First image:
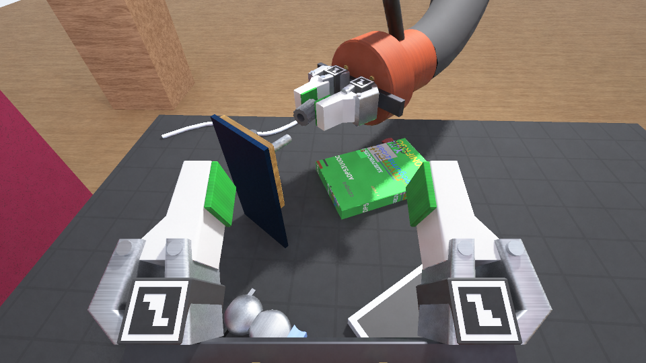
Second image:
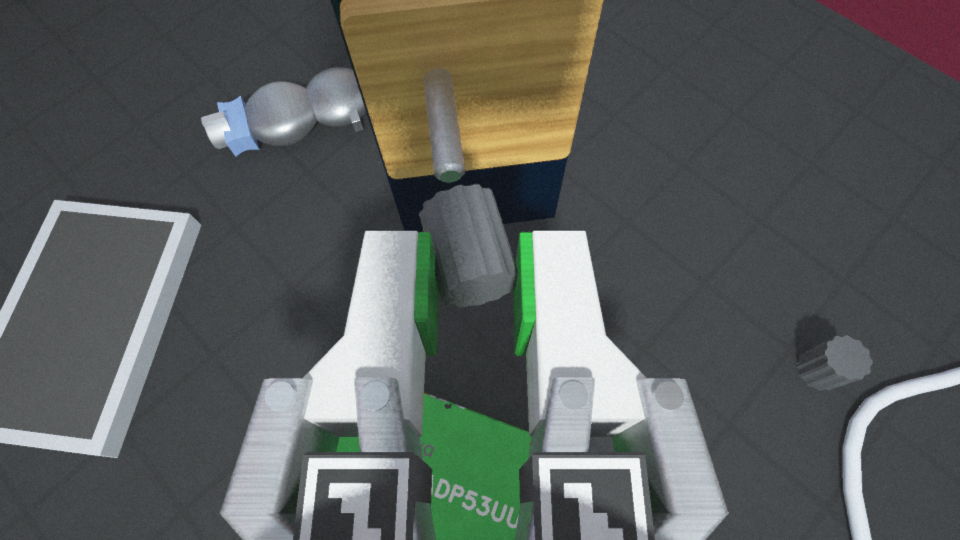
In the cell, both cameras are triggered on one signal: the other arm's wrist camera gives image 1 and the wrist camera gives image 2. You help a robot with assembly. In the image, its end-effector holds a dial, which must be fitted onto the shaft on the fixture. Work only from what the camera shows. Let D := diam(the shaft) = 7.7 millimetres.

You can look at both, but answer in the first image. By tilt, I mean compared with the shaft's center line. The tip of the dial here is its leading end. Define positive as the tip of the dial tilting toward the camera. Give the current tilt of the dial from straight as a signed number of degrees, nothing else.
6
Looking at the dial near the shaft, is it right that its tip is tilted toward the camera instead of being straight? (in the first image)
Yes
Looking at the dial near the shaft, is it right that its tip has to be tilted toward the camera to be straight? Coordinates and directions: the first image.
No
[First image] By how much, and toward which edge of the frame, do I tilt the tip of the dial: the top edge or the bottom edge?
5° toward the top edge
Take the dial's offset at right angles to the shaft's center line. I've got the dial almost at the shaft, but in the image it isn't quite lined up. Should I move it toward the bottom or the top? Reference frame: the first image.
bottom
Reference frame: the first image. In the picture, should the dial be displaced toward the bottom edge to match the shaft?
Yes
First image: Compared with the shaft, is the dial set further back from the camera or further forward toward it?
Further forward
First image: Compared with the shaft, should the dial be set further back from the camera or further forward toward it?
Further back
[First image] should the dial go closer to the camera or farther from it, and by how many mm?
farther from the camera, 8 mm
